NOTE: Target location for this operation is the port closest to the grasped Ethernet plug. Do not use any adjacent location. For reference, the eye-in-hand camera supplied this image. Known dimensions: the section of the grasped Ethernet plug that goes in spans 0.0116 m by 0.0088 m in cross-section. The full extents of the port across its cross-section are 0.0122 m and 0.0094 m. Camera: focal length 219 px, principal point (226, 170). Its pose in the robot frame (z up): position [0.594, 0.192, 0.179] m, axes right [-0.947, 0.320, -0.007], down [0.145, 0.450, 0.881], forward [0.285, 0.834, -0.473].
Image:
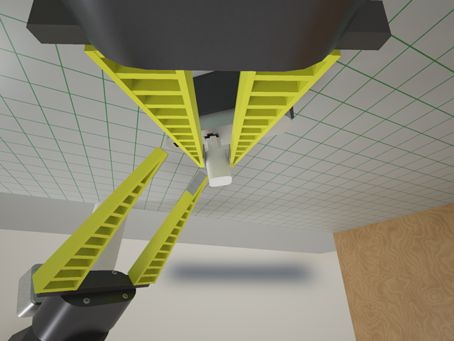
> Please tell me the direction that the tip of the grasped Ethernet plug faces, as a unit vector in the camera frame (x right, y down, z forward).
[-0.17, -0.83, 0.53]
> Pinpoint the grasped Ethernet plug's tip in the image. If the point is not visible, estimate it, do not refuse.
(213, 140)
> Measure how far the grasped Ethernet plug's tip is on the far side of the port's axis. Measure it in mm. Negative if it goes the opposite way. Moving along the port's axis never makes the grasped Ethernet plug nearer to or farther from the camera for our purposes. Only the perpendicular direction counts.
+1.8
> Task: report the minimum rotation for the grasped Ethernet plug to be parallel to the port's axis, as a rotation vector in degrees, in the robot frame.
[-1, 11, 0]
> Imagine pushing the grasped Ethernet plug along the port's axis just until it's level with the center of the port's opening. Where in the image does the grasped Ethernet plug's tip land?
(213, 138)
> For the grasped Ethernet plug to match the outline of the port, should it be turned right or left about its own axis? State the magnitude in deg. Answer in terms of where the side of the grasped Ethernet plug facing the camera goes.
Unclear from this view: probably between 35 degrees left and 6 degrees left. A closer look or another angle would help.
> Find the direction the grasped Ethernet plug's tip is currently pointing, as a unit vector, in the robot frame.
[0.20, 0.02, -0.98]
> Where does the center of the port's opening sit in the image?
(212, 137)
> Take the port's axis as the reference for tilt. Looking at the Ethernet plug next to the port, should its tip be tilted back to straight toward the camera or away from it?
Its tip should be tilted back toward the camera.
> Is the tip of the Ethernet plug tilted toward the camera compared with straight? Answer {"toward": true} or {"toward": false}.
{"toward": false}
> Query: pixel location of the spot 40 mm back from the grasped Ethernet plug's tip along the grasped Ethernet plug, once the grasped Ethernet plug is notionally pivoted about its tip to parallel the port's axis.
(211, 182)
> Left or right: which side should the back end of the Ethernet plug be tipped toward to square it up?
Left
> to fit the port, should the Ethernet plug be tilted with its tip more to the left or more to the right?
right
